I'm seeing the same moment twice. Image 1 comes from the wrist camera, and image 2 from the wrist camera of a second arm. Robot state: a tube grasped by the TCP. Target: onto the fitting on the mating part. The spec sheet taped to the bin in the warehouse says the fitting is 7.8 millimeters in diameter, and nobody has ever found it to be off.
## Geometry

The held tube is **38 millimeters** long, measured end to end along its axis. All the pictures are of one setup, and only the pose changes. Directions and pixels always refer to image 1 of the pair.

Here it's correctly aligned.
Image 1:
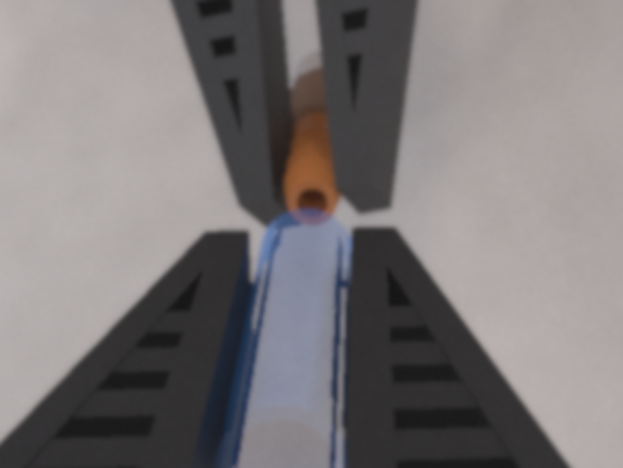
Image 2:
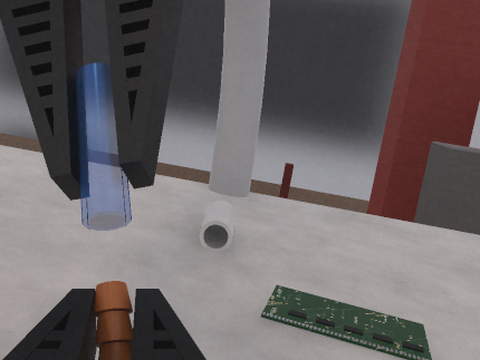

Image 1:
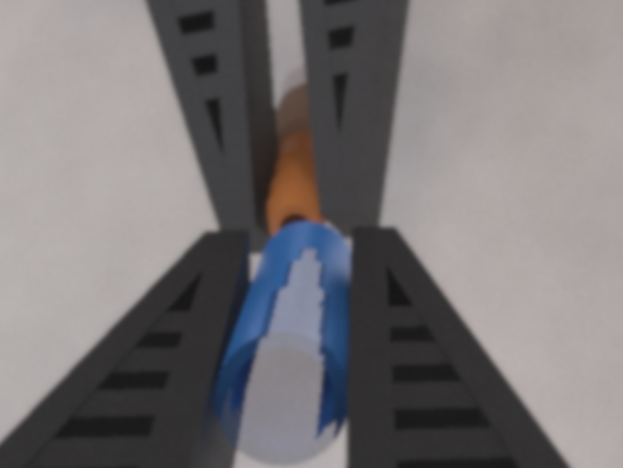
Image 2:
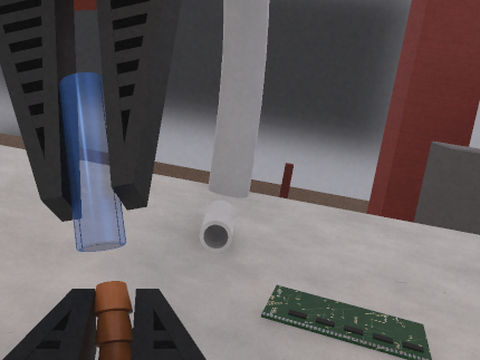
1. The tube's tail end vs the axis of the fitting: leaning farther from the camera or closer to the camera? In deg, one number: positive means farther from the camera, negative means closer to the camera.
-11
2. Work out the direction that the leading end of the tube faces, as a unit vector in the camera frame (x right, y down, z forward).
[-0.02, -0.01, 1.00]

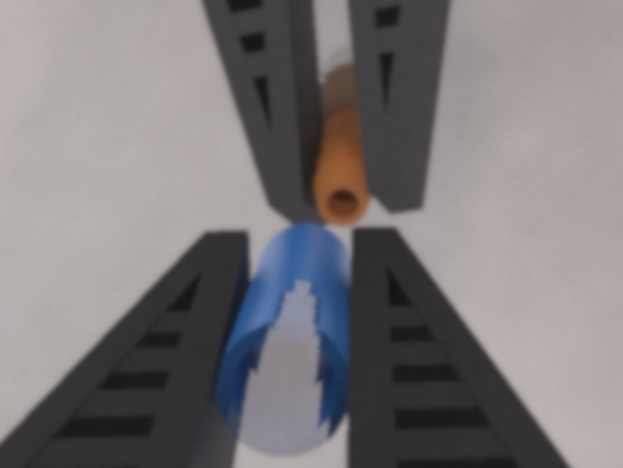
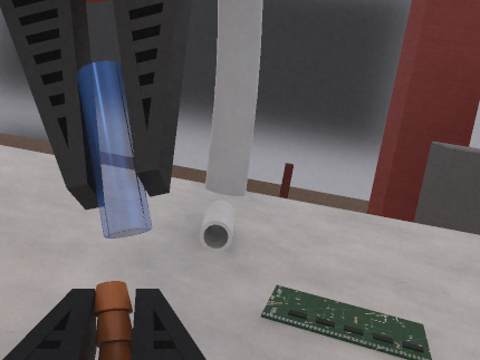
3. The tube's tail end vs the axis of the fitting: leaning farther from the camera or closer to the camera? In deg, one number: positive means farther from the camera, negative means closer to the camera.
-14
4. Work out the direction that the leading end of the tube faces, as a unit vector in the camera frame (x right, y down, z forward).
[-0.02, 0.02, 1.00]

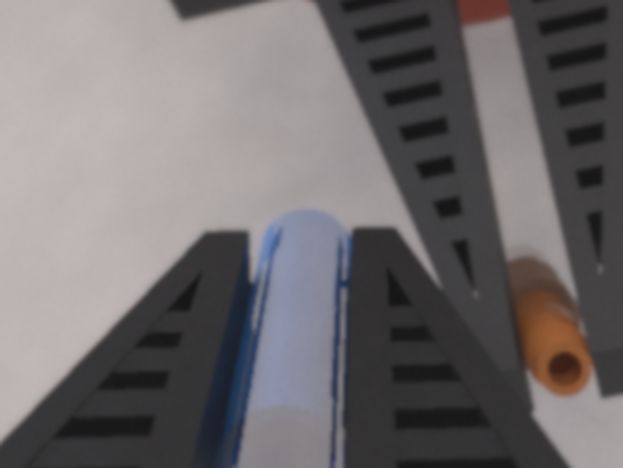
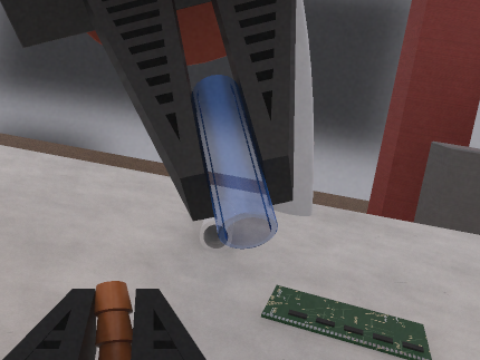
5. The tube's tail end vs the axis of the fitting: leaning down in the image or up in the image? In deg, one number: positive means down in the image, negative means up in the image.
16
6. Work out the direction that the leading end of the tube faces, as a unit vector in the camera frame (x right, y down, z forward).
[-0.02, -0.20, 0.98]
